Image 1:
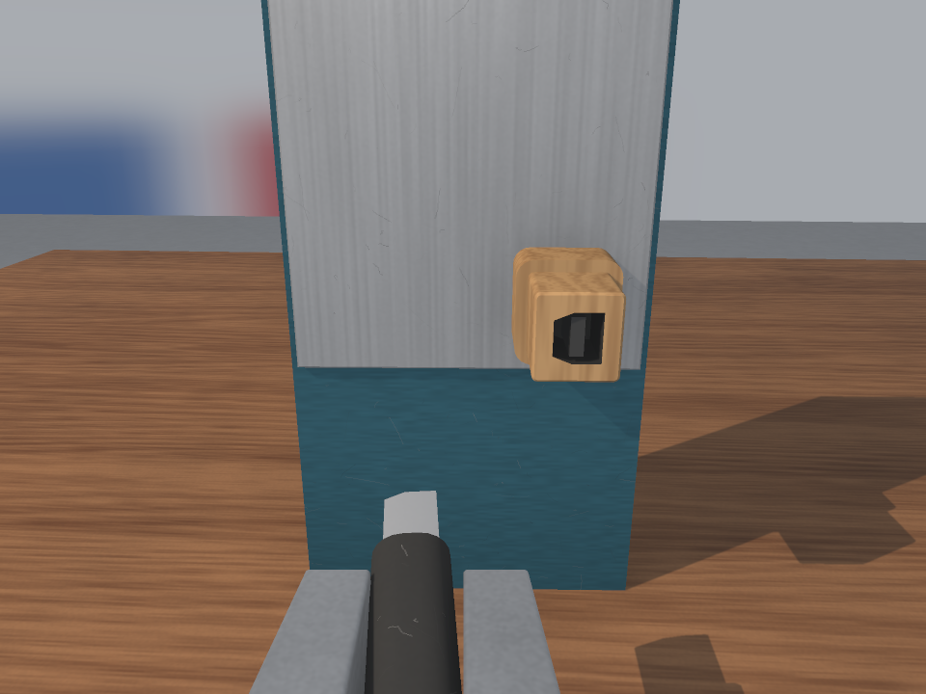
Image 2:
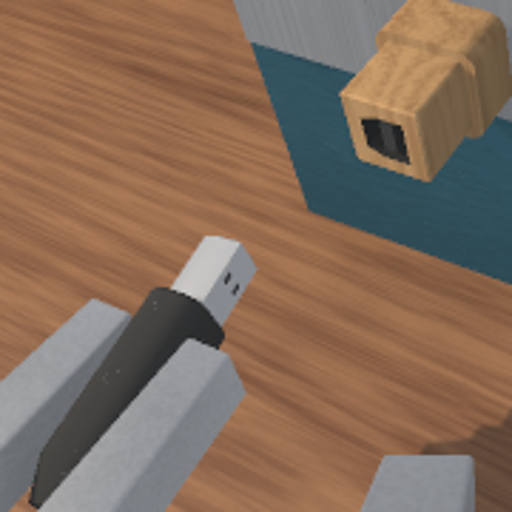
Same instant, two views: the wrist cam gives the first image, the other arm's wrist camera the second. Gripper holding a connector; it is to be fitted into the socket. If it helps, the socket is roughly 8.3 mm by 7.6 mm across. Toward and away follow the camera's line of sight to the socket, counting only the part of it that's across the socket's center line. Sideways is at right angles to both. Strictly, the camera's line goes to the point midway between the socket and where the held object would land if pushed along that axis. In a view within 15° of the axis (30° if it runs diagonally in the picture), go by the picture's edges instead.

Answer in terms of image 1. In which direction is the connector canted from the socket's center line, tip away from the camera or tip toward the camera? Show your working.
If it were straight, the connector would be seen about 33° from end-on
It's seen about 40° from end-on
Its tail end leans 40 - 33 = 7° away from the camera, so its tip points toward the camera
=> toward
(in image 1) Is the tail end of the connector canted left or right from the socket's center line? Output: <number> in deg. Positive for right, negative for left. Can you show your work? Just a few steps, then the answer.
Tip at (410, 513)
20 mm back along its center line: (412, 623)
If it were straight, that would be at (396, 607)
The difference has a component of 13.7 px right
At about 8.44 px/mm, that's 13.7 / 8.44 = 1.6 mm
Its tail end leans asin(1.6 / 20) = 5° that way, so its tip points left
=> 5
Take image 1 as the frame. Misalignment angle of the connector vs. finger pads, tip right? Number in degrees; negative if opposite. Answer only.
-4
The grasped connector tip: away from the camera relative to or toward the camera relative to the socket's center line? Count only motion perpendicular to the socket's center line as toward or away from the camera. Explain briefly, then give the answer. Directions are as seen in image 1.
Image 1: tip at (410, 513), socket at (578, 338)
Image 2: tip at (231, 249), socket at (385, 139)
Let g be the gap along the axis, d the offset away from image 1's camera, and s the offset to the right in image 1
s ≈ -26.3 mm
In image 1 it looks 14.2 mm out along the axis: 0.35 g + 0.88 d + 0.31 s = 14.2
In image 2 it looks 29.7 mm out along the axis: 0.84 g + 0.41 d - 0.35 s = 29.7
Solving: g = 14.9 mm, d = 19.5 mm
=> away
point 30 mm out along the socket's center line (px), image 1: (613, 425)
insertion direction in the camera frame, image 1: [0.02, -0.34, 0.94]
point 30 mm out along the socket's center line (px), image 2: (260, 287)
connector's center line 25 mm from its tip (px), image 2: (143, 385)
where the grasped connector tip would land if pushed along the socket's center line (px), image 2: (286, 187)
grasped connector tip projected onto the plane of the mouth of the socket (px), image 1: (418, 462)
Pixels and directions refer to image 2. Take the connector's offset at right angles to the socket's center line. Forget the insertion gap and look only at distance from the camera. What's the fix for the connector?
Move it toward the camera.
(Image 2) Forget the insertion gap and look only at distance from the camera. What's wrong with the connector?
Too far from the camera.
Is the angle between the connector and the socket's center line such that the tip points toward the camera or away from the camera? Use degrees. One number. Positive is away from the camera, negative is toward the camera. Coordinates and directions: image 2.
-2
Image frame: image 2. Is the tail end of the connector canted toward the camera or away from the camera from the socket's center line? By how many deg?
away, 2°
